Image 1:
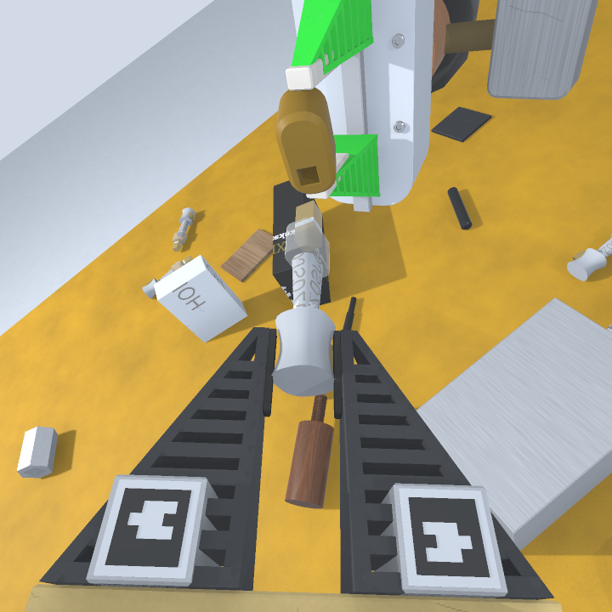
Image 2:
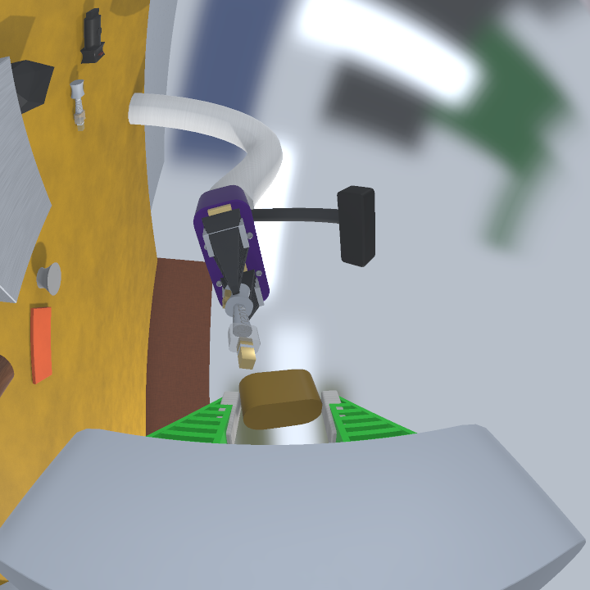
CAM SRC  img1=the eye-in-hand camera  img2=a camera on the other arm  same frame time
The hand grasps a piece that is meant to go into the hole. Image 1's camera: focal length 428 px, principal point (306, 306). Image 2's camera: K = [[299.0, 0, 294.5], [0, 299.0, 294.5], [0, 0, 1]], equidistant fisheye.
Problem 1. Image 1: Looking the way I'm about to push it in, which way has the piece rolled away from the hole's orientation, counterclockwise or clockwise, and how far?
Counterclockwise, 14°.
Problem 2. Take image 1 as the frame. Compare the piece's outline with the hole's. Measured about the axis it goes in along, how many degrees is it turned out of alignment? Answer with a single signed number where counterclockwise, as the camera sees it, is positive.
+14 degrees
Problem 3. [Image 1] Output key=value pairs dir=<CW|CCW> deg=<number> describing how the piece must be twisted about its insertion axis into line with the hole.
dir=CW deg=14
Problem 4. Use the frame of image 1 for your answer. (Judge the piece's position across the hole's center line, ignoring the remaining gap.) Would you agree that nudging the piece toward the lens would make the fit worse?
No
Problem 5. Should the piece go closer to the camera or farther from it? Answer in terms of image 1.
Closer
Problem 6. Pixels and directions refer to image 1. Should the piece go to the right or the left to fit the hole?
It should go to the left.
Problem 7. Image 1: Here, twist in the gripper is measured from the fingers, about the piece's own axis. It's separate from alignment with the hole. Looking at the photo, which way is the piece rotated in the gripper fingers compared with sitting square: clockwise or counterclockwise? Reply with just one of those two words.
counterclockwise
